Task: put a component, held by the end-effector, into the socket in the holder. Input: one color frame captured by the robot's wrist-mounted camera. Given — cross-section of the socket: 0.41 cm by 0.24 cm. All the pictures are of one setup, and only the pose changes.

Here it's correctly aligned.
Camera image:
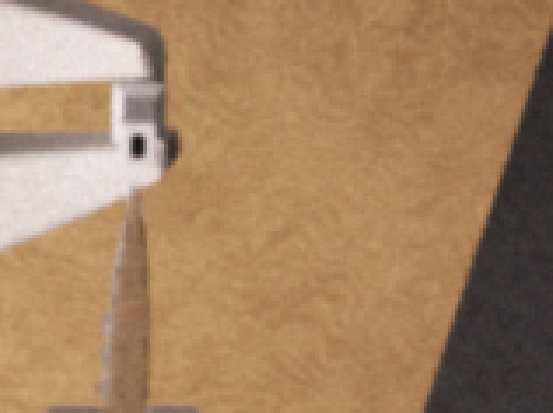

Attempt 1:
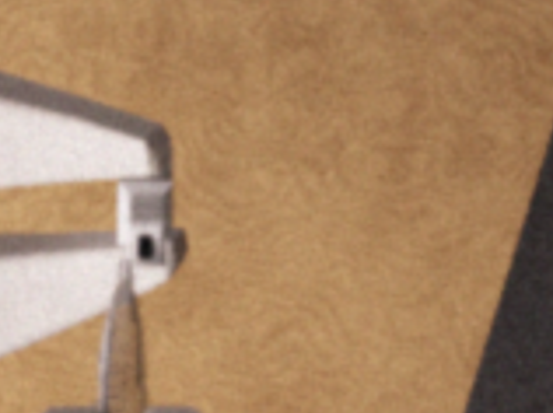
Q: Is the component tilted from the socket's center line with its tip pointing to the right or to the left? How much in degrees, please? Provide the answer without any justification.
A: Left, 0.6°
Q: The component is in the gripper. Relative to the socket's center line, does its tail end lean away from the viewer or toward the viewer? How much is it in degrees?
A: Toward, 6.7°
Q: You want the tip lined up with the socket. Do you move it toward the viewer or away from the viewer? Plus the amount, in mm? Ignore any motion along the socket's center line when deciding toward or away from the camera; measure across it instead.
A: Toward, 3 mm
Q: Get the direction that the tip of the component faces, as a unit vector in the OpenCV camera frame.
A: [-0.03, -0.39, 0.92]

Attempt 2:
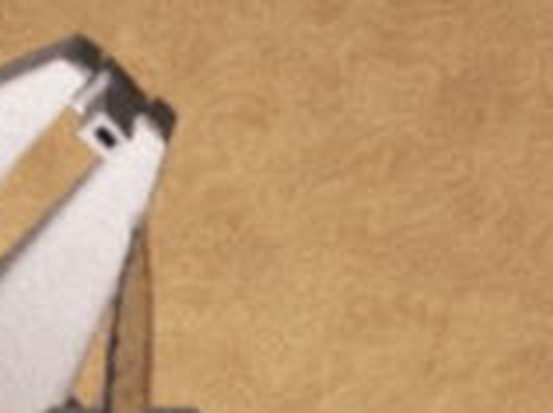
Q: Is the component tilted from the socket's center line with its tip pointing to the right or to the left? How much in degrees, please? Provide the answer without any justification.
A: Right, 0.5°
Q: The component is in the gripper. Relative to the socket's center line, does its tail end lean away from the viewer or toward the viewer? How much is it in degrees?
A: Toward, 2.2°
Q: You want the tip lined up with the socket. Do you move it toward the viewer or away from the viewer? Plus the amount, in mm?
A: Toward, 2 mm
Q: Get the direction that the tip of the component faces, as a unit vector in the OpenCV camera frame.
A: [0.01, -0.50, 0.87]

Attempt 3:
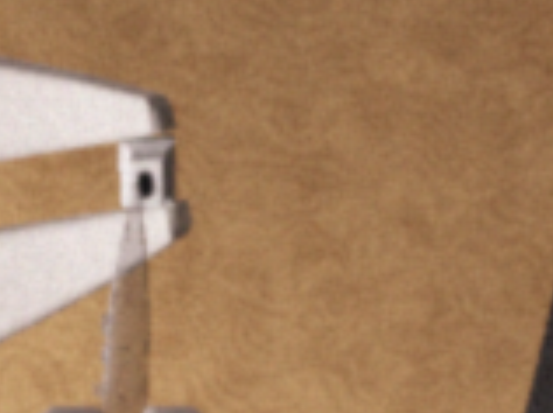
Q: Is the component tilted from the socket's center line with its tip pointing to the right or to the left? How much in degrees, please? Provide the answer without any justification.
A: Left, 0.9°
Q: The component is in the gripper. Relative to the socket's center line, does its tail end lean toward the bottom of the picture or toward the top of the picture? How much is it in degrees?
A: Down, 16.3°
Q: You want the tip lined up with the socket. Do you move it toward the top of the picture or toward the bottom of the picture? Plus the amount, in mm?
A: 0 mm
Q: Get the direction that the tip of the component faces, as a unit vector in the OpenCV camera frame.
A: [0.00, -0.55, 0.83]

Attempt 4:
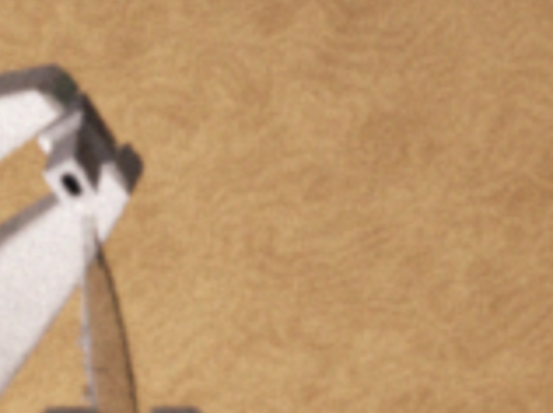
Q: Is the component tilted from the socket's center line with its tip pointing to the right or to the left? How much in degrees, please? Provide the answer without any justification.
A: Left, 5.3°
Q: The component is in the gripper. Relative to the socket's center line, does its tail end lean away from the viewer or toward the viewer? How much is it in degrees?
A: Toward, 4.9°
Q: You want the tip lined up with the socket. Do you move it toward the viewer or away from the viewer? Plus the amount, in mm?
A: Toward, 1 mm
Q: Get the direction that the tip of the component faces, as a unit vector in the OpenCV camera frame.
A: [-0.10, -0.49, 0.87]

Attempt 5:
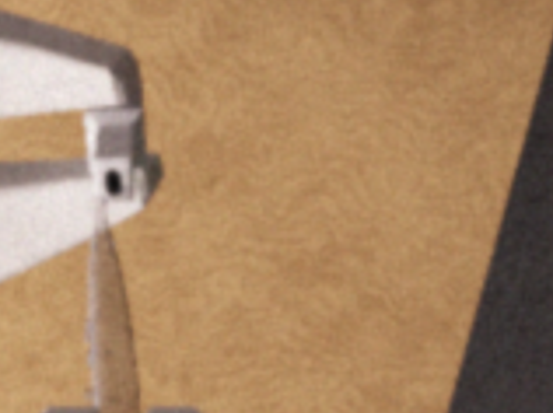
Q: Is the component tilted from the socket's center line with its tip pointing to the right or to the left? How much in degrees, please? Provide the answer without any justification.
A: Left, 4.1°
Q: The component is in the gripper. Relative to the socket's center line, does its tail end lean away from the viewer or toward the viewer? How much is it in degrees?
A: Toward, 4.4°
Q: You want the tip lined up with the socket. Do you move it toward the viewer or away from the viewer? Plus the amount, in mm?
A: Toward, 3 mm
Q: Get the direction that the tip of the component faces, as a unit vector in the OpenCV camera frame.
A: [-0.08, -0.53, 0.85]
